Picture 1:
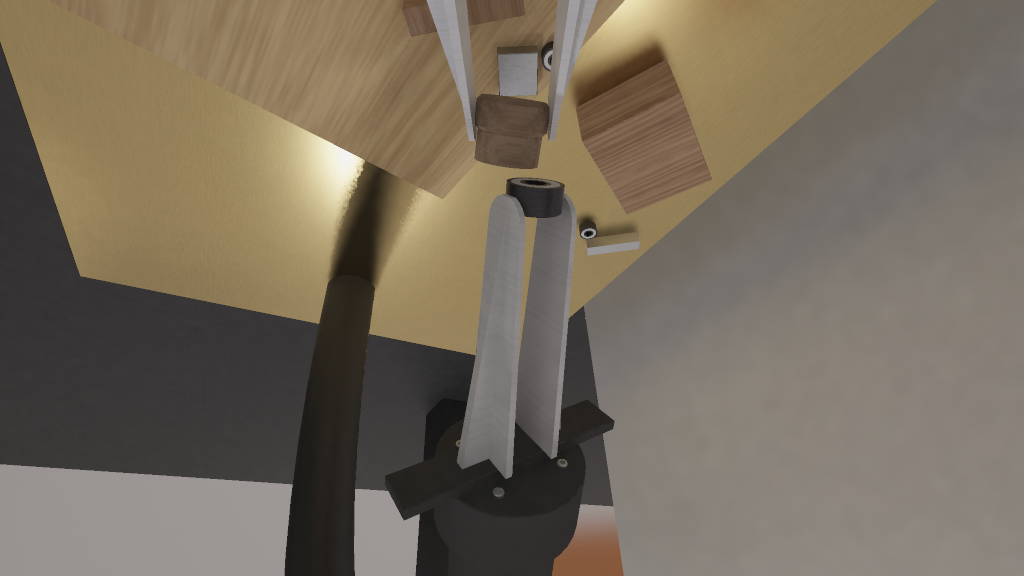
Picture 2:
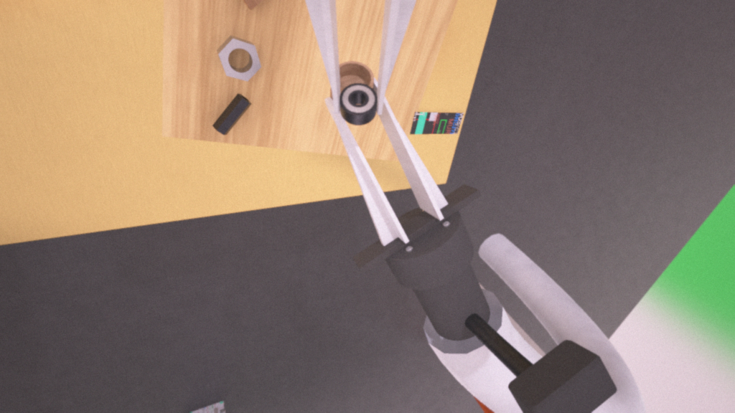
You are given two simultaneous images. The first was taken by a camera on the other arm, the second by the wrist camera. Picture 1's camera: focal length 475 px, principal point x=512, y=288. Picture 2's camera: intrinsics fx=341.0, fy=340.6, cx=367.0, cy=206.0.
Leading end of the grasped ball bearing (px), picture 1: x=535, y=182
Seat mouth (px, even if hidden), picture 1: x=506, y=162
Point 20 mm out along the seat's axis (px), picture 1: x=500, y=210
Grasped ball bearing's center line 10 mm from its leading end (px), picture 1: x=533, y=210
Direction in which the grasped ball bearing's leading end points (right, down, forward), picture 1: [0.07, -0.92, -0.38]
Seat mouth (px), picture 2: x=353, y=77
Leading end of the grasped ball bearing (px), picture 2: x=358, y=109
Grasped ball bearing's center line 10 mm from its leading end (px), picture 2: x=358, y=98
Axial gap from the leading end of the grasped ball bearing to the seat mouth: 2 mm
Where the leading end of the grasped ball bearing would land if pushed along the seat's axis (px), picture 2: x=358, y=112
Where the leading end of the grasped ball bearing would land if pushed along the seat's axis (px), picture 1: x=536, y=176
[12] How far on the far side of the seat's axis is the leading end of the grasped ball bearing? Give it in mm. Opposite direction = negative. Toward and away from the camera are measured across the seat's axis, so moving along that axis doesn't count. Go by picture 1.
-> -23
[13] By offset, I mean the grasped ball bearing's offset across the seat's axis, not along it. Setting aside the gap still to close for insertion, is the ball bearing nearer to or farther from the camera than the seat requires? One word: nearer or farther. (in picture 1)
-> nearer
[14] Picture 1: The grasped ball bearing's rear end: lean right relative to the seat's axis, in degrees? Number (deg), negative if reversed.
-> 3
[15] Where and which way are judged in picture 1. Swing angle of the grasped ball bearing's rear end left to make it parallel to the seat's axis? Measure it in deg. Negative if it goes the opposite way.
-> 3
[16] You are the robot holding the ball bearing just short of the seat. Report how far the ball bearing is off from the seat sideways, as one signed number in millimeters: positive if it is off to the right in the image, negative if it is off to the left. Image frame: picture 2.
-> +4 mm
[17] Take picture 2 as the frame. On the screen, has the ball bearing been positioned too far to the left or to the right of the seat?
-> It has been positioned too far to the right.
